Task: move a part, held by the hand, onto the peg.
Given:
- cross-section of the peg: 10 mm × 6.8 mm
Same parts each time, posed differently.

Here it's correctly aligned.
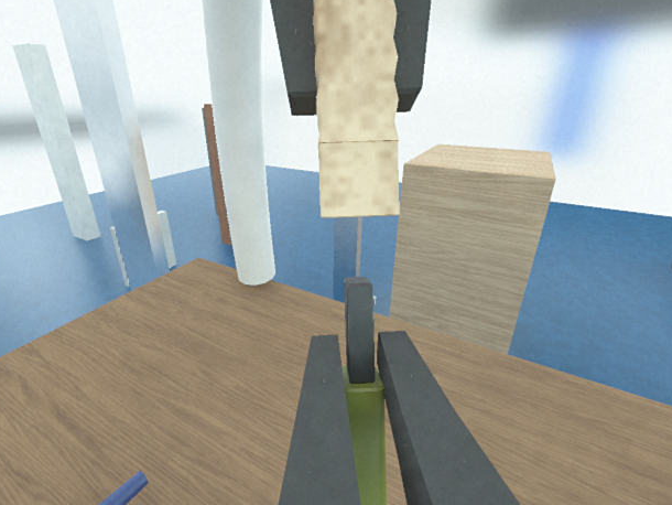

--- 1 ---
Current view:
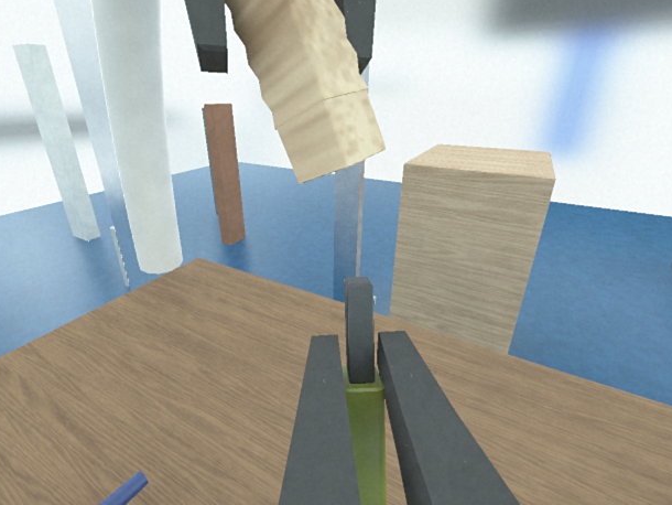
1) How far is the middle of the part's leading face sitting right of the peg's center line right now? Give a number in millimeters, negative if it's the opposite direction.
-3.5
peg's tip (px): [357, 279]
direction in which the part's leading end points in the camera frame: [0.37, 0.90, 0.22]

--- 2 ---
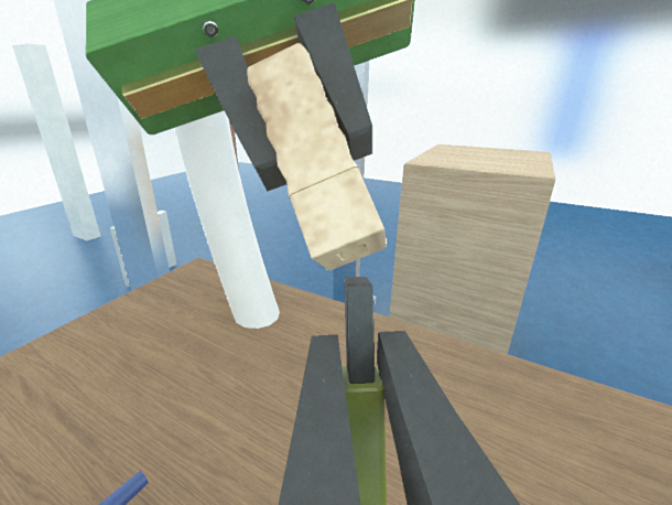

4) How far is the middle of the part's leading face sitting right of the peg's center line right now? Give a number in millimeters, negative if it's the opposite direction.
-1.0
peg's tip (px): [357, 279]
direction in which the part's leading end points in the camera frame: [0.34, 0.90, -0.28]

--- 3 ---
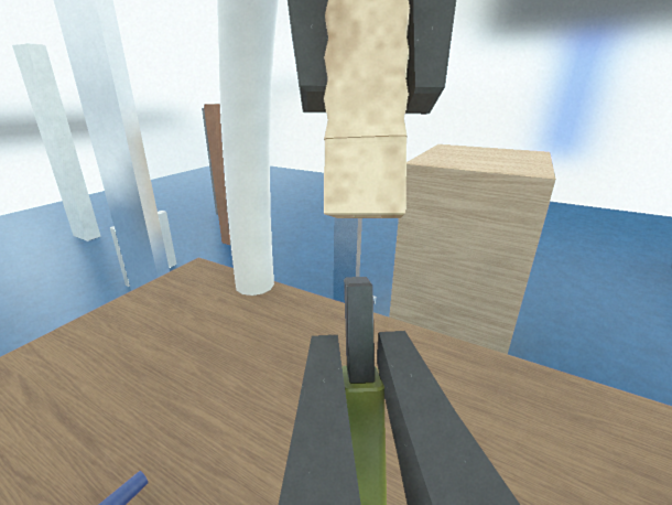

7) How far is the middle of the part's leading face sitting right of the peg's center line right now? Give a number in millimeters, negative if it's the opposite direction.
2.7
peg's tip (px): [357, 279]
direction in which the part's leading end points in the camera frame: [-0.01, 1.00, 0.02]

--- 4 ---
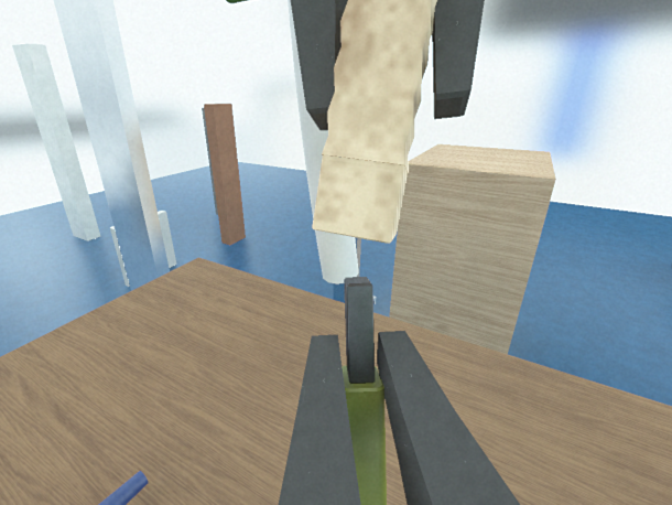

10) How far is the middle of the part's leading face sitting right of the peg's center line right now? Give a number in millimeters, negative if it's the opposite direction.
0.3
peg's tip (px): [357, 279]
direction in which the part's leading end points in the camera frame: [-0.15, 0.98, 0.16]

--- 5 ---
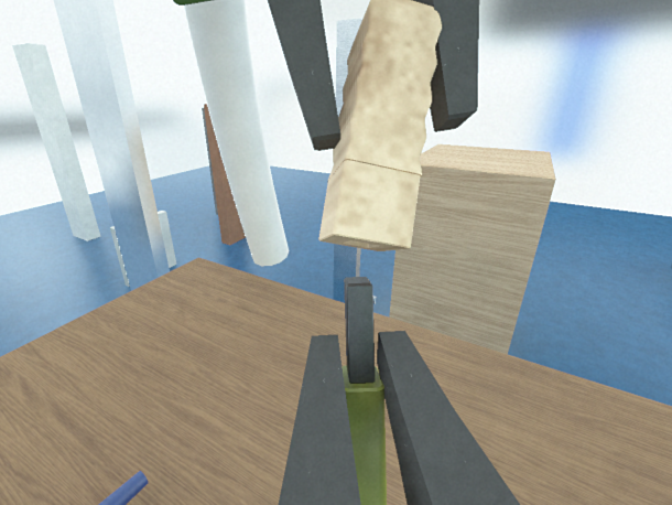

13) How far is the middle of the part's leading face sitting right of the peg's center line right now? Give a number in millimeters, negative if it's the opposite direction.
0.9
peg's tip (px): [357, 279]
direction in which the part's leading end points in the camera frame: [-0.16, 0.98, -0.09]

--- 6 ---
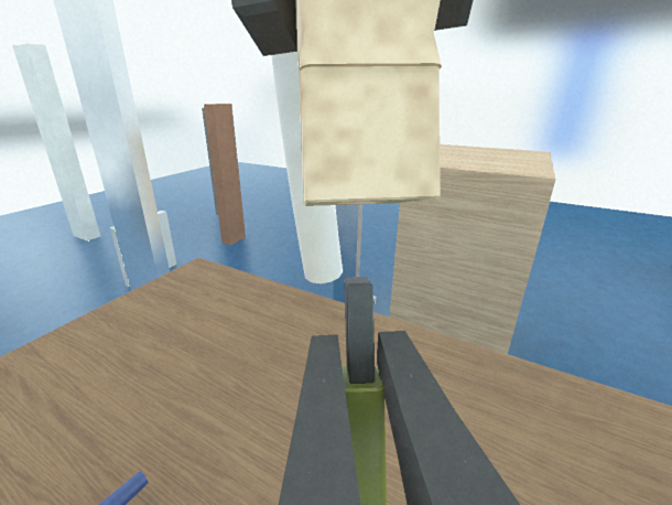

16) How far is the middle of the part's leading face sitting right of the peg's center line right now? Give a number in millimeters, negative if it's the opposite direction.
1.1
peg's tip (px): [357, 279]
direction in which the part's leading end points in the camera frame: [0.03, 1.00, 0.08]

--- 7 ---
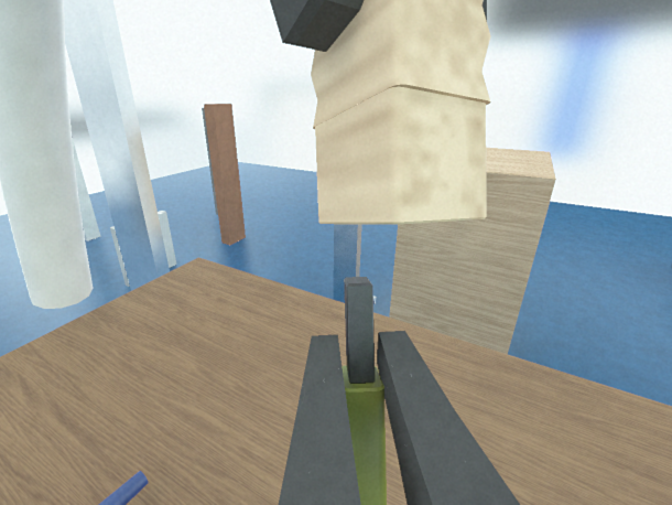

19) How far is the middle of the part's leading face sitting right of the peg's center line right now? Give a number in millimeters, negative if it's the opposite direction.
8.1
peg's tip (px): [357, 279]
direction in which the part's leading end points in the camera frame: [0.04, 1.00, 0.07]
